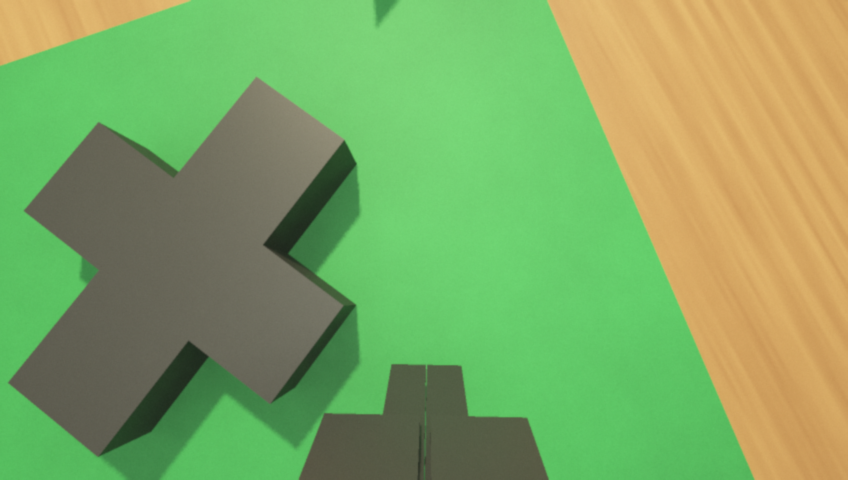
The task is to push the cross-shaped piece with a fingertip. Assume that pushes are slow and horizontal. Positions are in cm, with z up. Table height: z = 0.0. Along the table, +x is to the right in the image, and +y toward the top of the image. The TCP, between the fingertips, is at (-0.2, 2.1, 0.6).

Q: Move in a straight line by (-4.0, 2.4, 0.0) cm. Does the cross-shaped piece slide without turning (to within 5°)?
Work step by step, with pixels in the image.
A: The push goes from (425, 392) to (279, 303).
In the image, it goes mostly left.
The center of mass is at (201, 261). Projected to the push's height, it's at (210, 262).
The push's line passes through the center of mass.
Pushing left, through the center of mass, slides it with almost no turn.
Answer: Yes
